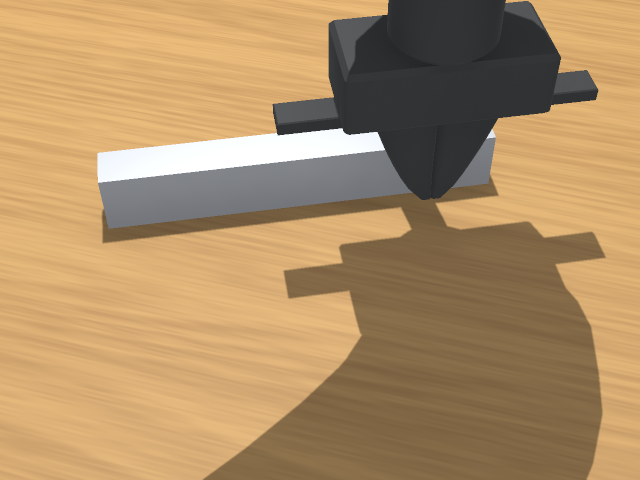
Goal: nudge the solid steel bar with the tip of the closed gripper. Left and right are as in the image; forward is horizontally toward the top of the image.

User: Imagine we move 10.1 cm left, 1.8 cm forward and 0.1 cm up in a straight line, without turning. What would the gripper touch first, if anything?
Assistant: The solid steel bar
